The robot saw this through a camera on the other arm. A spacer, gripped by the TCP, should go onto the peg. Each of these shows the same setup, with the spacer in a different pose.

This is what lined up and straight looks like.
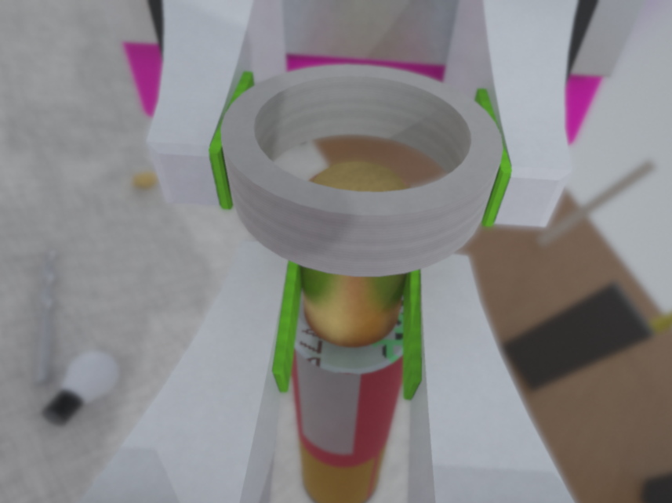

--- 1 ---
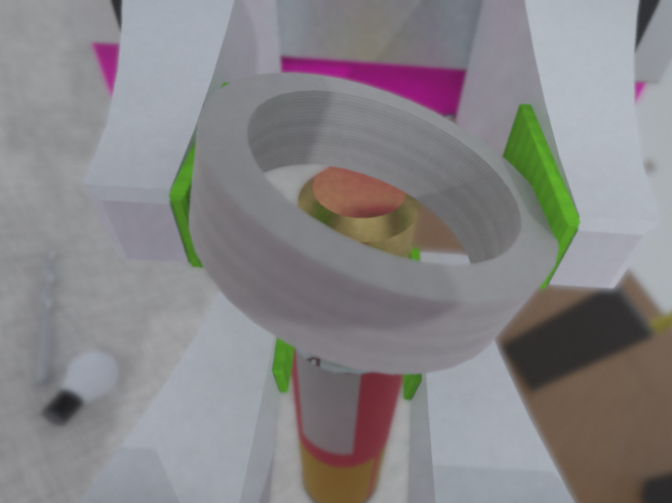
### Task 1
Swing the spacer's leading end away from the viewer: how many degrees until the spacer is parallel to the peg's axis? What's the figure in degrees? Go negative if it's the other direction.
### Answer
5

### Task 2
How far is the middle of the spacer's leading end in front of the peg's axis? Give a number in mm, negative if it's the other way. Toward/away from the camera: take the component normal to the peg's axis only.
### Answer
14.9

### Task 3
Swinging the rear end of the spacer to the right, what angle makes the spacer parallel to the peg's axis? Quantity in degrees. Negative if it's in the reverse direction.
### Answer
-15
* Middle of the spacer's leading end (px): [360, 238]
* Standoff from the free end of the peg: 5.2 mm

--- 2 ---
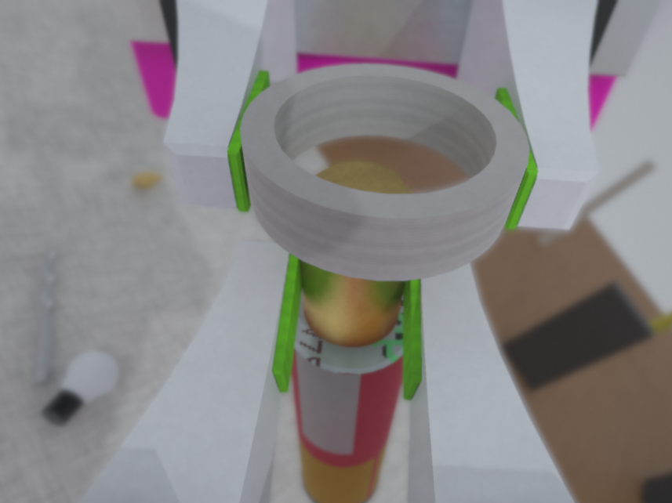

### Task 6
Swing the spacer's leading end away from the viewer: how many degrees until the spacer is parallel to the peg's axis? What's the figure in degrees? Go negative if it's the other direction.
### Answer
0

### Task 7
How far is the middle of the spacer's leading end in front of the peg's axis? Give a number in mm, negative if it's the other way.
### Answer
1.1

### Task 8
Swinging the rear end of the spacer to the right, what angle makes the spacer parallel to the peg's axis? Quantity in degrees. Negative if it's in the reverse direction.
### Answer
0
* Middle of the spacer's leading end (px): [379, 188]
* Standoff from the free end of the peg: 1.0 mm

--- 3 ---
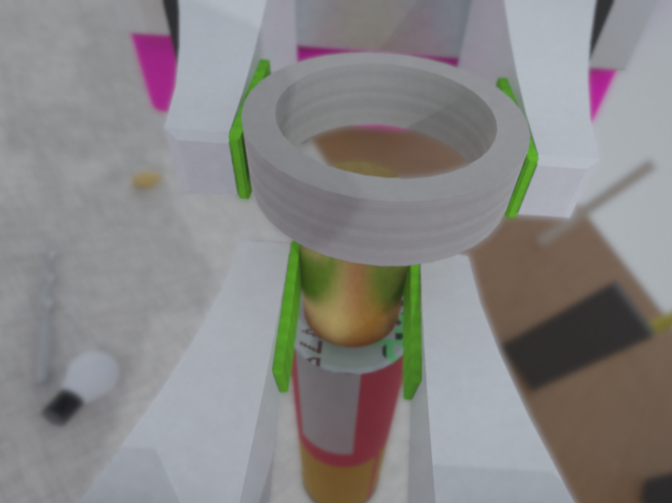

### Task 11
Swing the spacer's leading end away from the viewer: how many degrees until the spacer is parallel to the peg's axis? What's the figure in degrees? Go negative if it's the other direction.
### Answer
0

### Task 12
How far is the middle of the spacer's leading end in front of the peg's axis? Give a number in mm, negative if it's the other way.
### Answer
-0.1

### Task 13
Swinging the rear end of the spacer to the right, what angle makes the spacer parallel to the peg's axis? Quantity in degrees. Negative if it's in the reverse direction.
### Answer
0
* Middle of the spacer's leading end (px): [380, 176]
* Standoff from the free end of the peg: 1.9 mm

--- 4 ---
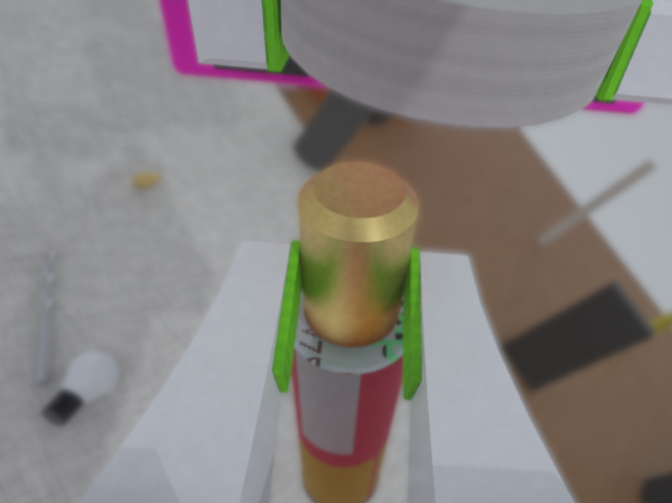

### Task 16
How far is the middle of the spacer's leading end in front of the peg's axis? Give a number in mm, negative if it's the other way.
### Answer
-1.4

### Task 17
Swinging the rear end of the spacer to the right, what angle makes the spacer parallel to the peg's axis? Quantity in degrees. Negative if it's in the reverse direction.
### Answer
-3
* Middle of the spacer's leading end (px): [439, 46]
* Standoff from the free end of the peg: 17.3 mm

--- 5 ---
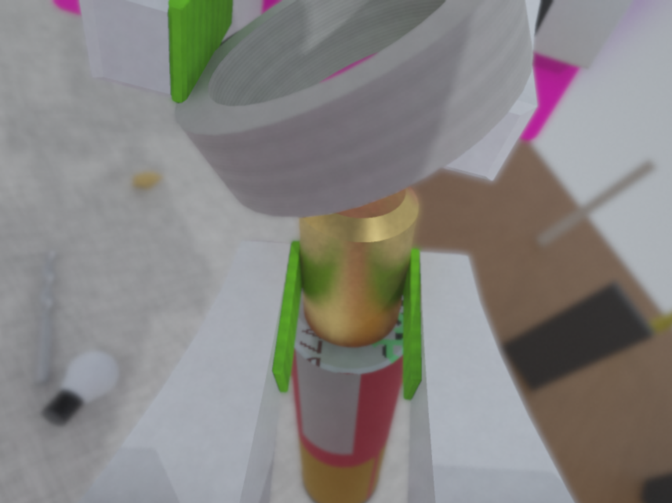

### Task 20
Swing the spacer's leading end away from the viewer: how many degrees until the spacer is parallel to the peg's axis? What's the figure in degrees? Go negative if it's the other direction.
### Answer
0

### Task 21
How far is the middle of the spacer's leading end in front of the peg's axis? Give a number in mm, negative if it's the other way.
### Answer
4.8

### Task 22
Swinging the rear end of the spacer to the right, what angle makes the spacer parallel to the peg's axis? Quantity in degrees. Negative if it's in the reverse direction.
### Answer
26
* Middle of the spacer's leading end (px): [366, 107]
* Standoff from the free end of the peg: 13.3 mm
